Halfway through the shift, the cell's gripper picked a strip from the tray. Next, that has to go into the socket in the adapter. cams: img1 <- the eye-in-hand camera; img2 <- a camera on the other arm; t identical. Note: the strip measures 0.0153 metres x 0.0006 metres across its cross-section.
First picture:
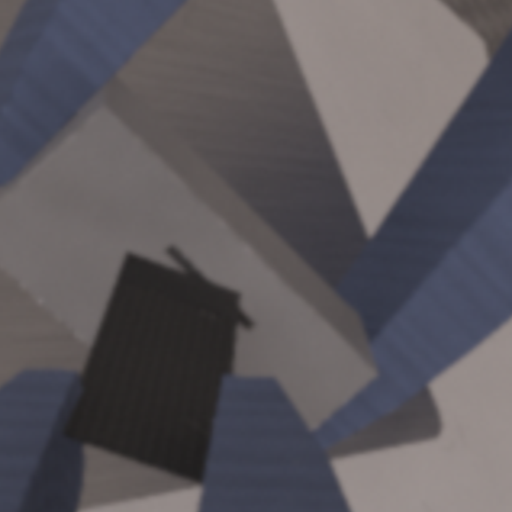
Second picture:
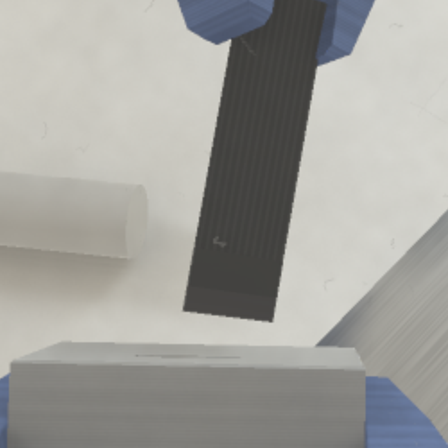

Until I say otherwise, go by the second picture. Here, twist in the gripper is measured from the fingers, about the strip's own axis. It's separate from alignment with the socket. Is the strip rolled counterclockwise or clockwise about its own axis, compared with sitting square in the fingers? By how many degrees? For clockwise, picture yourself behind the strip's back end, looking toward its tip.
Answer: 20° clockwise
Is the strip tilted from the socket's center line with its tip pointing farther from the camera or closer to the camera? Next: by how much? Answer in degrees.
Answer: 1° farther
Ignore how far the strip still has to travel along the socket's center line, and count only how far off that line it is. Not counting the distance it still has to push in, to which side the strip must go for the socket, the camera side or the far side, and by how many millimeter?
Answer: To the far side, 1.6 mm.
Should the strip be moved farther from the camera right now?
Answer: Yes
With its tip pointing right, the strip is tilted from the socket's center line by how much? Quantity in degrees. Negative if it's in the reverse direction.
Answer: -9
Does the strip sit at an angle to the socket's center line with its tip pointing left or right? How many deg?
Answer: 9° left
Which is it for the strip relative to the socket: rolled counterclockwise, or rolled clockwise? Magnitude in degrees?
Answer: 27° counterclockwise
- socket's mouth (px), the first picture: (210, 289)
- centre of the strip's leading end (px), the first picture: (183, 274)
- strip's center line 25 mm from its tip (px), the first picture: (166, 346)
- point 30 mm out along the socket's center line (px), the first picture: (223, 404)
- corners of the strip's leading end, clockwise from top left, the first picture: (126, 250), (241, 292), (239, 297), (125, 255)
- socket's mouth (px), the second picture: (188, 356)
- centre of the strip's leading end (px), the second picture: (228, 316)
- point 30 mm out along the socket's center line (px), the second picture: (193, 168)
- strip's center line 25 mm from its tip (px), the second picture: (256, 161)
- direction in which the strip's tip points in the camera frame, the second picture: [-0.17, 0.98, -0.04]
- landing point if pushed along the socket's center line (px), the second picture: (227, 358)
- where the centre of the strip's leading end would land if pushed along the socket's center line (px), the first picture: (181, 253)
